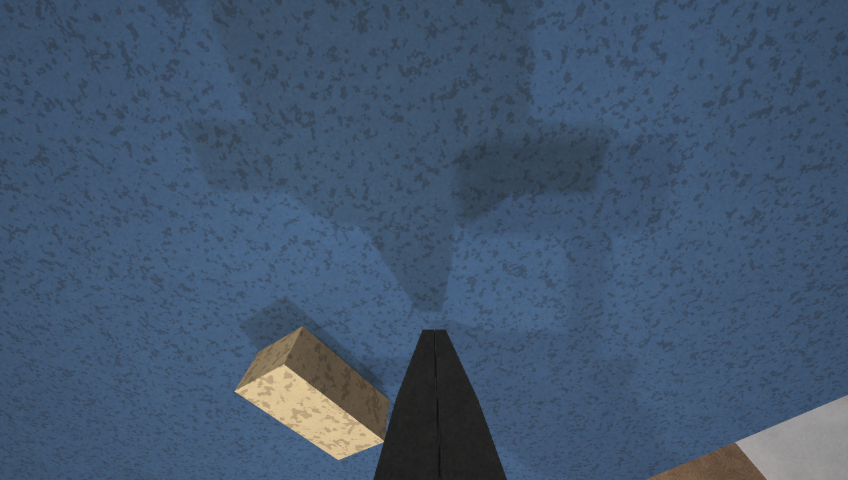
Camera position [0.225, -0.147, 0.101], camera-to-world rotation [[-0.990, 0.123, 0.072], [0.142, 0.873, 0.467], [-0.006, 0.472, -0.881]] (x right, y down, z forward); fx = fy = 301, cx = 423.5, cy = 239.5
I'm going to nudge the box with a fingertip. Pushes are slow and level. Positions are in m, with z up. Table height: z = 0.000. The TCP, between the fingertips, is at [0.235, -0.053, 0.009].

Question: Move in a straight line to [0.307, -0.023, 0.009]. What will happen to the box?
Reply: It slides, and turns counterclockwise by about 50° (seen from above).
